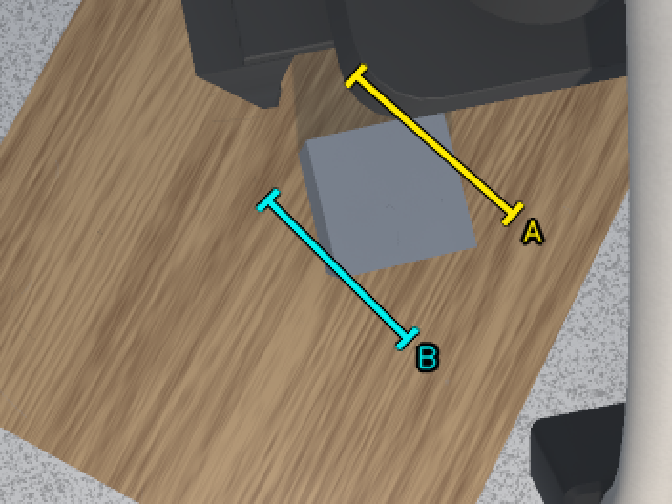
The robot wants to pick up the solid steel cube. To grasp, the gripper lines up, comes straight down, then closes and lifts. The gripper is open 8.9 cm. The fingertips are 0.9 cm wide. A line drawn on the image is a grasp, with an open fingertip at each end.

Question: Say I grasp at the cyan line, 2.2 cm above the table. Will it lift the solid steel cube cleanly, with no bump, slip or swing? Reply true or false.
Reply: false
